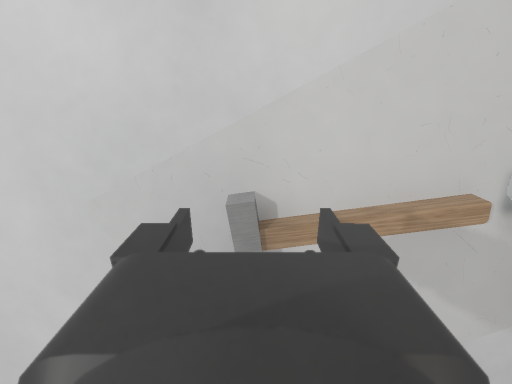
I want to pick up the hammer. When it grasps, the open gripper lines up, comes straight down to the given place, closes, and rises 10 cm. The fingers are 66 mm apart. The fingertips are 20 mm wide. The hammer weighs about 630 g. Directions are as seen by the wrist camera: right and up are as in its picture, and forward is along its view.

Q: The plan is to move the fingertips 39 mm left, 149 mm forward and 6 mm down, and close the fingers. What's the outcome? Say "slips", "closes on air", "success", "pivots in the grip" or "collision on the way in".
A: collision on the way in
